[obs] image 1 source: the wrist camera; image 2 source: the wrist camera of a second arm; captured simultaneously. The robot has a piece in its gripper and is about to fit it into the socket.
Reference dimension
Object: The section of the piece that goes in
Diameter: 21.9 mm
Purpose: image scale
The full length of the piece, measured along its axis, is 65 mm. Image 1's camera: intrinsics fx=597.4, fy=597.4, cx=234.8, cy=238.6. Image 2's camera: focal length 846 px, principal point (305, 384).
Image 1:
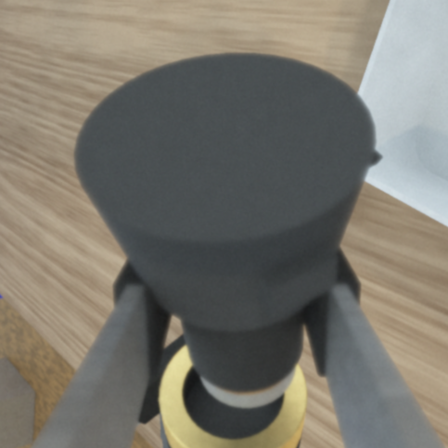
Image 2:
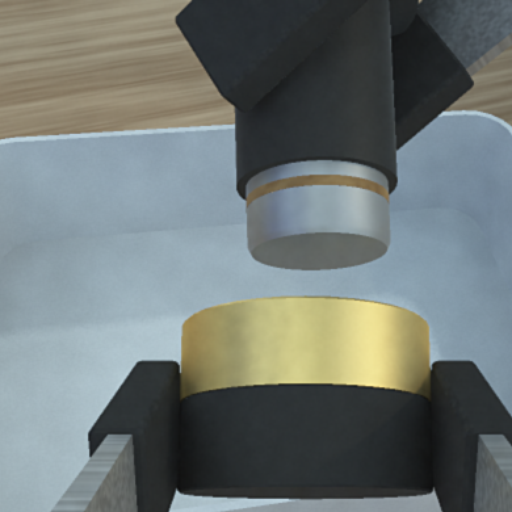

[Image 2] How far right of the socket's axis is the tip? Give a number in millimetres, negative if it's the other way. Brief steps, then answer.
Tip at (319, 252), socket at (305, 329)
Gap along the axis ≈ 12.6 mm
Pushed straight in, it lands at (319, 333)
Its miss has a component of 14.0 px right
Scale that way ≈ 6.74 px/mm
Offset = 14.0 / 6.74 = 2.1 mm
=> 2.1
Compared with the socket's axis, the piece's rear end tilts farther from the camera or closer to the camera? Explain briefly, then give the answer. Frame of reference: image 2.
Tip at (319, 252)
20 mm back along its center line: (314, 127)
If it were straight, that would be at (318, 130)
The difference has a component of 3.4 px closer to the camera
At about 3.04 px/mm, that's 3.4 / 3.04 = 1.1 mm
Its rear end leans asin(1.1 / 20) = 3° that way, so its tip points farther from the camera
=> Closer
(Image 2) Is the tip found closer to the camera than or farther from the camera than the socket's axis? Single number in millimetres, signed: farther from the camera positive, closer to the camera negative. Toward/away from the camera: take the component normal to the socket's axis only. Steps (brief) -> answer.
Image 2: tip at (319, 252), socket at (305, 329)
Image 1: tip at (247, 365), socket at (233, 390)
Let g be the gap along the axis, d the offset away from image 2's camera, and s the offset to the right in image 2
s ≈ 2.1 mm
In image 2 it looks 11.6 mm out along the axis: 0.97 g - 0.24 d = 11.6
In image 1 it looks 3.3 mm across the axis (right is positive): 0.89 d + 0.45 s = 3.3
Solving: g = 12.6 mm, d = 2.6 mm
=> 2.6
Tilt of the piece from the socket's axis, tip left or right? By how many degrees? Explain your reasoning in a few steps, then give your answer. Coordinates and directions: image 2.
Tip at (319, 252)
20 mm back along its center line: (314, 127)
If it were straight, that would be at (318, 130)
The difference has a component of 4.1 px left
At about 6.41 px/mm, that's 4.1 / 6.41 = 0.6 mm
Its rear end leans asin(0.6 / 20) = 2° that way, so its tip points right
=> Right, 2°
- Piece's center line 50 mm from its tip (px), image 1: (231, 207)
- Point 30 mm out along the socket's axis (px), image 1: (232, 318)
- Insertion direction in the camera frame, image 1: [0.00, 0.67, 0.74]
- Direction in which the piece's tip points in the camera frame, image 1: [0.07, 0.67, 0.74]
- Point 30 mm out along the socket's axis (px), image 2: (305, 138)
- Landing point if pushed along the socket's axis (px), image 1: (247, 392)
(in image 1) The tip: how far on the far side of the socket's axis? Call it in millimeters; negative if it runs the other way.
-0.6
